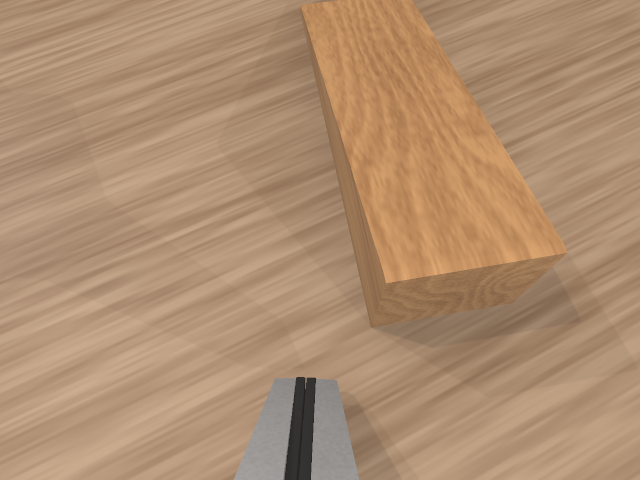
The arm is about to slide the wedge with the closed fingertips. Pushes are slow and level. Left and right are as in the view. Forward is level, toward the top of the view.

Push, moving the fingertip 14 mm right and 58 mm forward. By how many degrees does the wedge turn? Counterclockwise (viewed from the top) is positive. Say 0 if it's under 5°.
0
